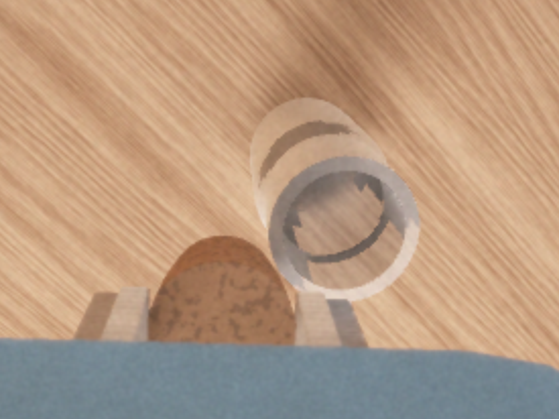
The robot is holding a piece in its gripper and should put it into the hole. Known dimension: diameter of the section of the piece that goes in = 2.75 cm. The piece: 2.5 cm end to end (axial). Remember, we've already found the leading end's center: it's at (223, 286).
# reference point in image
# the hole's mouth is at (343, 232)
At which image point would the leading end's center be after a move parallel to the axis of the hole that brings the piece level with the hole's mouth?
(223, 277)

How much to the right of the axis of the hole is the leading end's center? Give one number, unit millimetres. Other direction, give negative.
-29.3

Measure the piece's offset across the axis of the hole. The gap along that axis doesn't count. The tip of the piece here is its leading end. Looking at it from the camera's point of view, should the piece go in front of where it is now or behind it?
front

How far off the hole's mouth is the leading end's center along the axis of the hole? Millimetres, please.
6.1 mm

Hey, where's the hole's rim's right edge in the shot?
(405, 218)

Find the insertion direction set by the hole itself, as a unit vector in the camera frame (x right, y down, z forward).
[-0.02, -0.41, 0.91]

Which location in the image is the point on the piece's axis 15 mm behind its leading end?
(222, 312)

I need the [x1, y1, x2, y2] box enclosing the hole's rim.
[282, 171, 405, 289]

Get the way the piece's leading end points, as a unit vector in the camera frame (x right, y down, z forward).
[-0.02, -0.41, 0.91]

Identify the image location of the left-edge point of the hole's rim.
(283, 245)

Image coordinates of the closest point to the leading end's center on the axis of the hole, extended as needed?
(347, 240)
